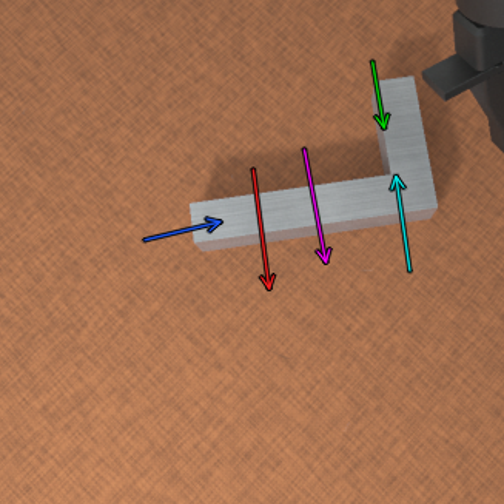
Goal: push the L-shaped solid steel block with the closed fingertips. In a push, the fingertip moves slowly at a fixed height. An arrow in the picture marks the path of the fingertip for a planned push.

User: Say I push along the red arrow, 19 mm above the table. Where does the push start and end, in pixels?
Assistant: From (253, 169) to (269, 288)

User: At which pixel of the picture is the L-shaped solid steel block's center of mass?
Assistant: (339, 187)

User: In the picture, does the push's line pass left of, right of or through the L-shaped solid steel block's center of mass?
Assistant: Left of it

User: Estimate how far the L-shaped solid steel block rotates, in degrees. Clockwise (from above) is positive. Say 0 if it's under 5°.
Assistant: -37
